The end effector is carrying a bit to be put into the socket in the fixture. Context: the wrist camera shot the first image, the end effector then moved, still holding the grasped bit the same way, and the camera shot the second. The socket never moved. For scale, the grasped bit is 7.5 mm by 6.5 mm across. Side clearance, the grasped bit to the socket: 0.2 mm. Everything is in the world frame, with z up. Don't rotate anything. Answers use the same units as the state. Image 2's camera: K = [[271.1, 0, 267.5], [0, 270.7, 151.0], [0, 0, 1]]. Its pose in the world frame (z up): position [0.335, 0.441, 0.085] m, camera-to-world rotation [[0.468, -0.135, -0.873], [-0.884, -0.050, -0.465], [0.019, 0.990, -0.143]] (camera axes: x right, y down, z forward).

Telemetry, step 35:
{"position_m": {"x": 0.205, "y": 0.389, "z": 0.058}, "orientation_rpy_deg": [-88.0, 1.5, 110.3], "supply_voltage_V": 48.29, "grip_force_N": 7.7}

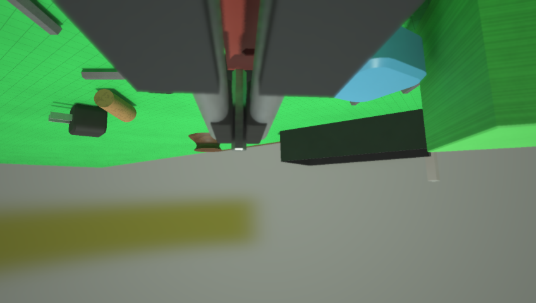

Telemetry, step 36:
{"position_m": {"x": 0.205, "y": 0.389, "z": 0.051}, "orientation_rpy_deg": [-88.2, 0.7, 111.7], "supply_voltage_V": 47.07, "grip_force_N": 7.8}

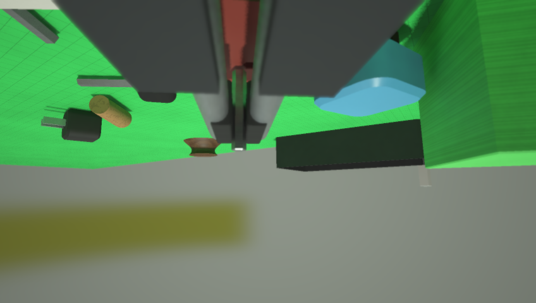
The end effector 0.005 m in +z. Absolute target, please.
{"x": 0.205, "y": 0.389, "z": 0.056}
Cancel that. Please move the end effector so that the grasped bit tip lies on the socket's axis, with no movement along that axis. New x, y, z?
{"x": 0.210, "y": 0.385, "z": 0.051}
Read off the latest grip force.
7.8 N
